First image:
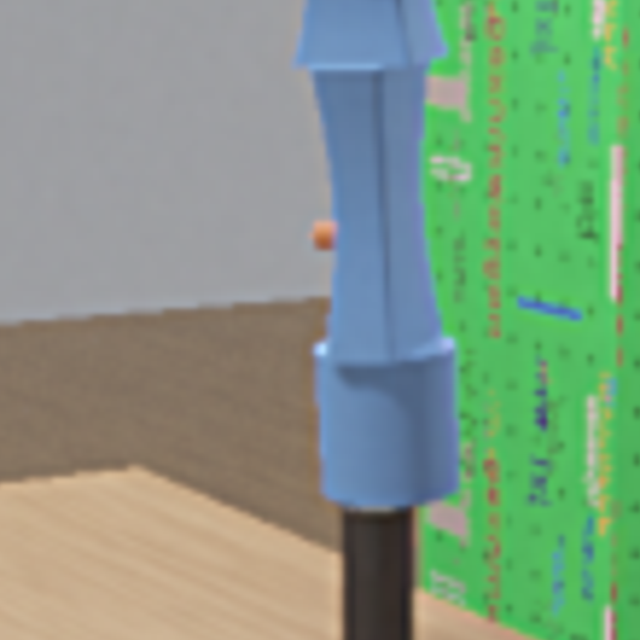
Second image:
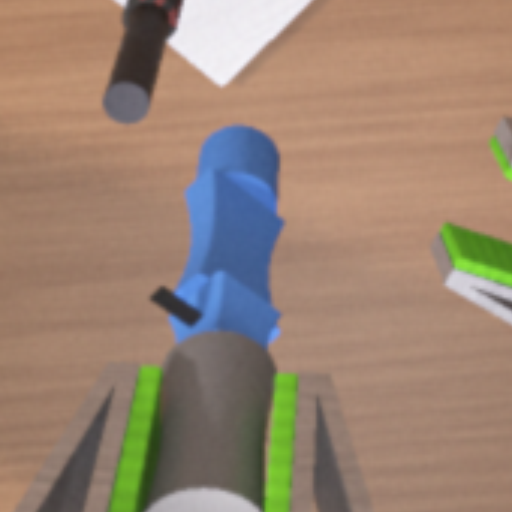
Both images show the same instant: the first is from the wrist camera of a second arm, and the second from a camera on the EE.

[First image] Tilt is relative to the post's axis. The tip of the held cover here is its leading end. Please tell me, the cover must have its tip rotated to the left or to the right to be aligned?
To the left.
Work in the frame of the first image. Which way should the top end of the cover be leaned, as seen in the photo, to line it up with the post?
Right
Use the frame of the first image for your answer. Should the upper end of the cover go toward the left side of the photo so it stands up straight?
No
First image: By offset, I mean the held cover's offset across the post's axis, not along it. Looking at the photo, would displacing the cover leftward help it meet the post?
Yes
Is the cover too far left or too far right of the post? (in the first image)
right
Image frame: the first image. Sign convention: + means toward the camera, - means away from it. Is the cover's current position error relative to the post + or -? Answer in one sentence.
The error is +.
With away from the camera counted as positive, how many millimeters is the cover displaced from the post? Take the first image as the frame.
-15.4 mm
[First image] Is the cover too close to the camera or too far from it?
Too close
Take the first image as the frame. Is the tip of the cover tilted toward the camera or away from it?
away
